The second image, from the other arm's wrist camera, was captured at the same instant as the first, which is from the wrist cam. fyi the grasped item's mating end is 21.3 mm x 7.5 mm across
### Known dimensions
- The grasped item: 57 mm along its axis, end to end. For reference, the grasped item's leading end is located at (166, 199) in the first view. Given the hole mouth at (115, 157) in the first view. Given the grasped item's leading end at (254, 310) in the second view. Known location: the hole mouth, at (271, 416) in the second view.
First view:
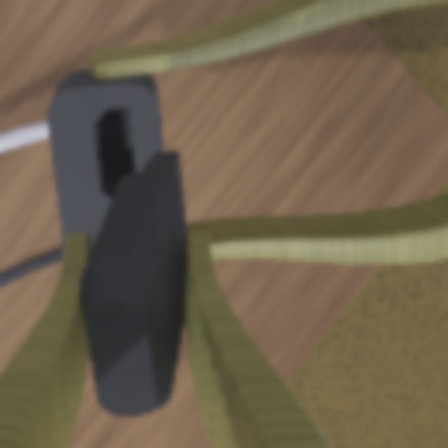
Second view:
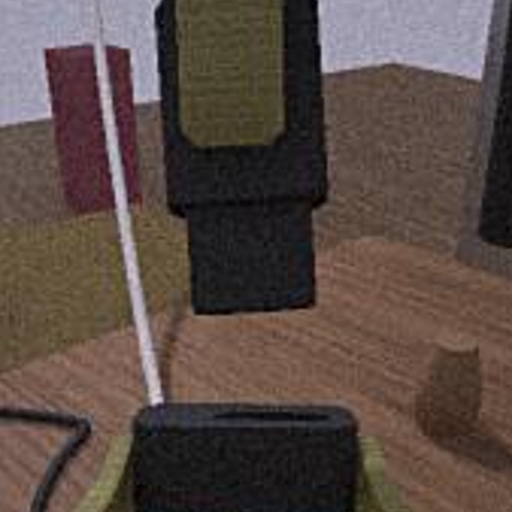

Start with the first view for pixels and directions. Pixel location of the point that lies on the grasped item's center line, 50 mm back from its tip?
(127, 337)

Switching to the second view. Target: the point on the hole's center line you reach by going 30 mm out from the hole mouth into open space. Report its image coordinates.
(274, 256)

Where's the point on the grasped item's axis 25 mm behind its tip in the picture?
(245, 165)

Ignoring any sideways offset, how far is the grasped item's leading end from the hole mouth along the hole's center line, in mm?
20.6 mm

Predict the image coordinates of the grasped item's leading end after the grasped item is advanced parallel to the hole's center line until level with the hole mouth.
(253, 426)

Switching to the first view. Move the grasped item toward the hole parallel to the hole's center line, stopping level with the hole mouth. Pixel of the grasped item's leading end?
(163, 167)

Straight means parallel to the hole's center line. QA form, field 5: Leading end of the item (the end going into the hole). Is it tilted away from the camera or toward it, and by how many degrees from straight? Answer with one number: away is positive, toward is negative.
-5°

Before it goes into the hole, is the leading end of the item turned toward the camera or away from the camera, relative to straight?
toward

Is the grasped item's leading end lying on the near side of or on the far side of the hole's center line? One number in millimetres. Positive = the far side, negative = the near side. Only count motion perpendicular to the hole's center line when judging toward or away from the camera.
2.6

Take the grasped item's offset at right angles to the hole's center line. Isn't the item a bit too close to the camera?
No

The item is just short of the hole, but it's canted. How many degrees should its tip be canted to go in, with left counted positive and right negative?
+8°

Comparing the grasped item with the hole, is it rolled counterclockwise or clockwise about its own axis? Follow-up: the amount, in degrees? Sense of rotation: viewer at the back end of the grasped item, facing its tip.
Counterclockwise, 1°

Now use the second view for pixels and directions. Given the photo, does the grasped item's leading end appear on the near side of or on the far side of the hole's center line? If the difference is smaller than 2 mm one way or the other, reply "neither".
Near side

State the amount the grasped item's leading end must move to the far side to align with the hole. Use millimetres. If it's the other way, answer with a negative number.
10.3

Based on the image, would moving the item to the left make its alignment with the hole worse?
Yes

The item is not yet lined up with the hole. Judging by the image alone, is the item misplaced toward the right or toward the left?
Toward the left
